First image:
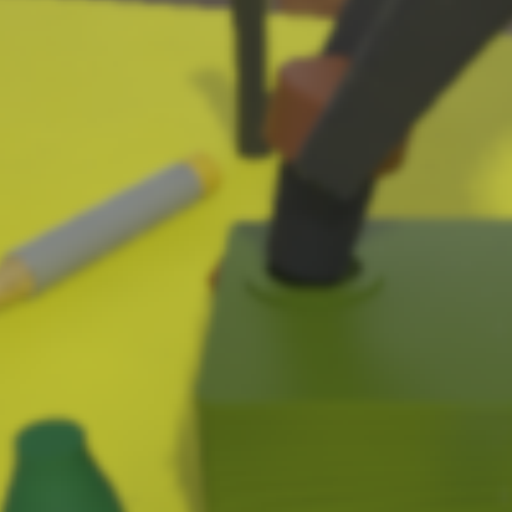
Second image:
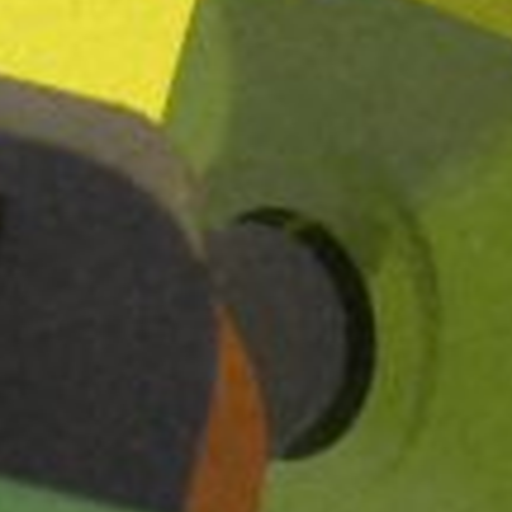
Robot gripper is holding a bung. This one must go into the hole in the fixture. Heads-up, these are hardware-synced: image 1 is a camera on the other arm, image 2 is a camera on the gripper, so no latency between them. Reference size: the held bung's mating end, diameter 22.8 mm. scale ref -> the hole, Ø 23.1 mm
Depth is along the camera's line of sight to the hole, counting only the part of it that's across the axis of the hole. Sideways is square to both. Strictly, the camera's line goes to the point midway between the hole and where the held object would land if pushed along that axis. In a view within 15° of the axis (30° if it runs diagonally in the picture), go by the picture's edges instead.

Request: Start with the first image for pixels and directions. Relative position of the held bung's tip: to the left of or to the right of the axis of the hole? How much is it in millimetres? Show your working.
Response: Leading end at (307,258), hole at (313,267)
Gap along the axis ≈ 2.5 mm
Pushed straight in, it lands at (307,267)
Its miss has a component of 6.1 px to the left
Scale that way ≈ 4.27 px/mm
Offset = 6.1 / 4.27 = 1.4 mm
=> Left, 1.4 mm
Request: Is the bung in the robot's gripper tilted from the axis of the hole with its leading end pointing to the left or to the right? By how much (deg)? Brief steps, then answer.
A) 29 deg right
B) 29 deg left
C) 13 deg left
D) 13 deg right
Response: Leading end at (307,258)
10 mm back along its center line: (316,219)
If it were straight, that would be at (306,218)
The difference has a component of 10.1 px to the right
At about 4.38 px/mm, that's 10.1 / 4.38 = 2.3 mm
Its back end leans asin(2.3 / 10) = 13° that way, so its leading end points to the left
=> C
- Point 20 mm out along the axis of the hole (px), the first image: (312,187)
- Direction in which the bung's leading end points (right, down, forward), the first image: [-0.19, 0.80, 0.56]
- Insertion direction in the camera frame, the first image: [0.04, 0.84, 0.55]
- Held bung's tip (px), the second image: (247,331)
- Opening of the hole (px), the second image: (275,332)
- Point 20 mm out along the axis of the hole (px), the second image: (126,369)
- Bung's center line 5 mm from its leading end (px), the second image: (221,346)
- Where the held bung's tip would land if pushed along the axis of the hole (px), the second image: (264,327)
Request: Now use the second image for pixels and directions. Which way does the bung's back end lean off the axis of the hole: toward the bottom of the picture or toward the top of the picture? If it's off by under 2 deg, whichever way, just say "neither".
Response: Down
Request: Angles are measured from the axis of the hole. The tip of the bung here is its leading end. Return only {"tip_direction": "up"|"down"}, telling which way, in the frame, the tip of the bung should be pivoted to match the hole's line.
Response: {"tip_direction": "down"}
